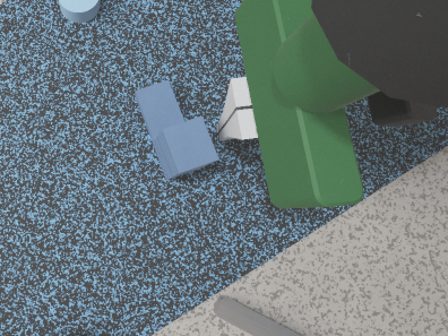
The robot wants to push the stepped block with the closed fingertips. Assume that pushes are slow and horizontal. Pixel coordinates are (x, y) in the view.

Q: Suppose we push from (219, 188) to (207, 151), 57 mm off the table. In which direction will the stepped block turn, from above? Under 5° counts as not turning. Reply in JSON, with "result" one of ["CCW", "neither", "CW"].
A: {"result": "CCW"}
